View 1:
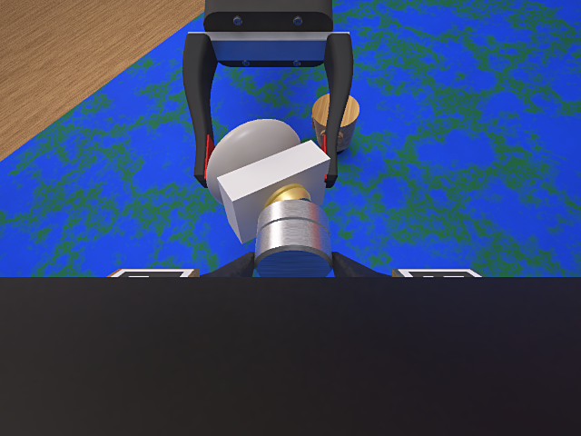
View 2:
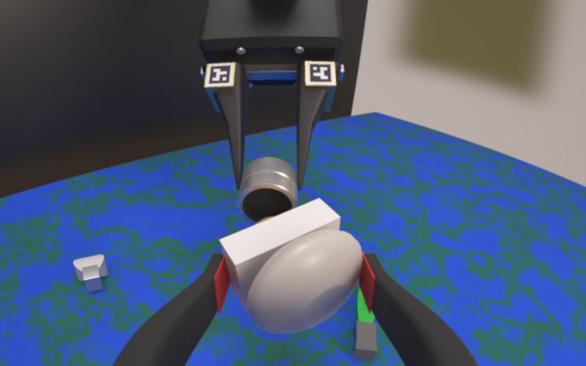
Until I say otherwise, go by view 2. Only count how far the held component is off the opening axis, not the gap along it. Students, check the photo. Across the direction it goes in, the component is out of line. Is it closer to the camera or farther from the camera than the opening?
Farther
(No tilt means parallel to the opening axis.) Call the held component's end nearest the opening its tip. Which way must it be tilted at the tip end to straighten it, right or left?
right
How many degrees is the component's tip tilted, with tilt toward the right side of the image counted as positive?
-31°
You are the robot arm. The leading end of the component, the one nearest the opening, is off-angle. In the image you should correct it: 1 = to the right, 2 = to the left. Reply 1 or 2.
1
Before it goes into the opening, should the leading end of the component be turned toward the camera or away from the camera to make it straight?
toward
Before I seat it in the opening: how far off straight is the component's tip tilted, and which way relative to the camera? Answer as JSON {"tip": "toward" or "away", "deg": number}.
{"tip": "away", "deg": 8}
